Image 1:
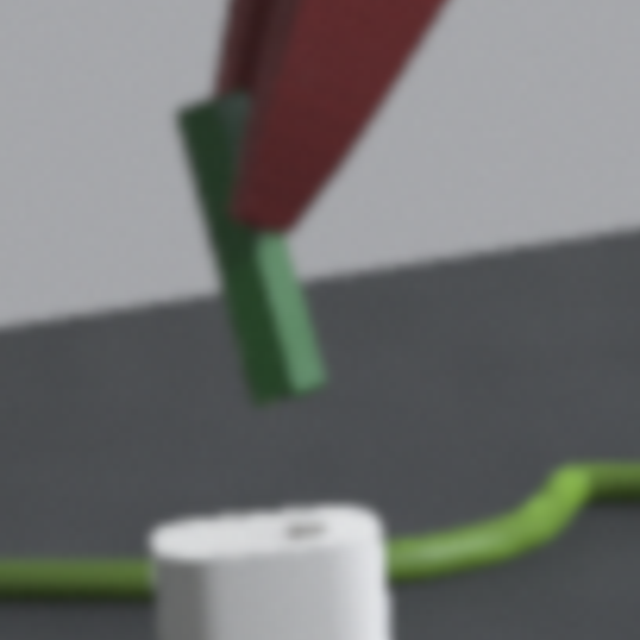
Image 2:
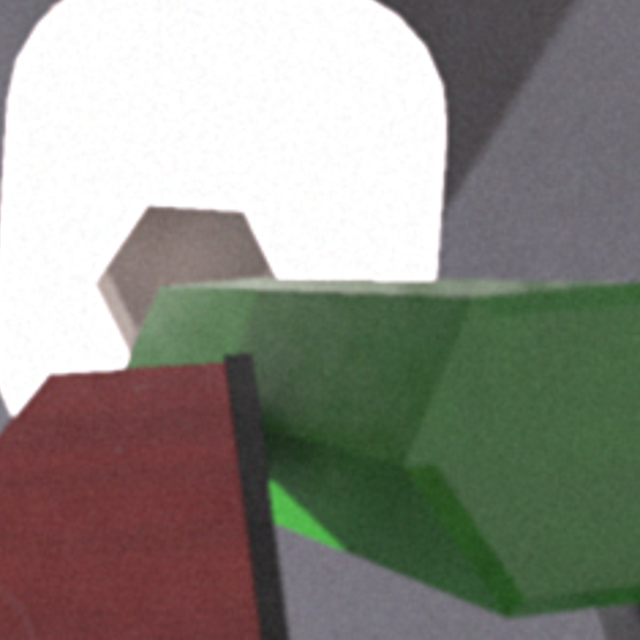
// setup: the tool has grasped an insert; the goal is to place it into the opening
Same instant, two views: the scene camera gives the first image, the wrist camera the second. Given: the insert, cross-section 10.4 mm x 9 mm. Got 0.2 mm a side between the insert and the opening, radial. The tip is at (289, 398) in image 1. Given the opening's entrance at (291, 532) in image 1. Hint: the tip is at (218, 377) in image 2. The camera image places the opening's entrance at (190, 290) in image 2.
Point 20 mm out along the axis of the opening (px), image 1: (280, 375)
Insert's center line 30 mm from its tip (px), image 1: (227, 170)
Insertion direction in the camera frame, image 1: [0.07, 1.00, 0.00]
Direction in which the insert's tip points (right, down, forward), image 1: [0.28, 0.94, -0.17]
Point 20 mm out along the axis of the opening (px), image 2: (204, 370)
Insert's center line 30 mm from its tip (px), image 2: (459, 424)
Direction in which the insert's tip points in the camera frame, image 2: [-0.19, 0.14, 0.97]
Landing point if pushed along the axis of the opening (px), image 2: (204, 308)
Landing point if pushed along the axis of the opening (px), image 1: (298, 530)

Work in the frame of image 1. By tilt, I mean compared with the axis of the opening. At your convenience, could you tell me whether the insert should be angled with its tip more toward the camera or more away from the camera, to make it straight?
Away

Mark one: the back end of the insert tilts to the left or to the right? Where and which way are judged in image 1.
left

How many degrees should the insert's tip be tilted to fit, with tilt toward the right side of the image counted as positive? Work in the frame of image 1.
-11.5°

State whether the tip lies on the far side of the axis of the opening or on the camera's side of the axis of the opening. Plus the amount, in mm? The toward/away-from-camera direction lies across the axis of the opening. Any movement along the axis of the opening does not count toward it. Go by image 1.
Far side, 1 mm

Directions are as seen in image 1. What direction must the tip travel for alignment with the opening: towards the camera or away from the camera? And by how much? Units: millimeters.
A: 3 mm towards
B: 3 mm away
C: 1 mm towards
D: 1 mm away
C

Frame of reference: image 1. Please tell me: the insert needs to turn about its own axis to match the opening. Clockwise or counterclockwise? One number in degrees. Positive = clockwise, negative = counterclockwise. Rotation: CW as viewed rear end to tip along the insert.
7.3

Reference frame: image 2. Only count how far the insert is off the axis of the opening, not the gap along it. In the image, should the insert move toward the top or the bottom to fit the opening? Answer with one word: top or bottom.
top

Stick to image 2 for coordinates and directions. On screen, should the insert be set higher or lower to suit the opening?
higher
